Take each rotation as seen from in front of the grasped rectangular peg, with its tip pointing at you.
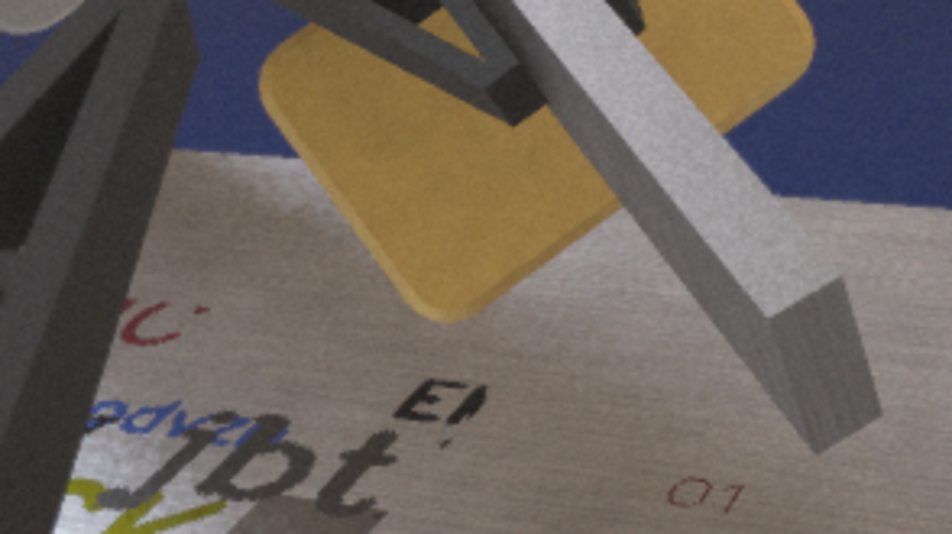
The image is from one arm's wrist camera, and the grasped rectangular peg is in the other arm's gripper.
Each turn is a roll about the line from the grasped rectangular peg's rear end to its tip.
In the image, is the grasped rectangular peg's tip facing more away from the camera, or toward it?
Toward
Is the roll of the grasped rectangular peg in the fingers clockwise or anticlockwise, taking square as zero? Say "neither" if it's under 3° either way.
Clockwise
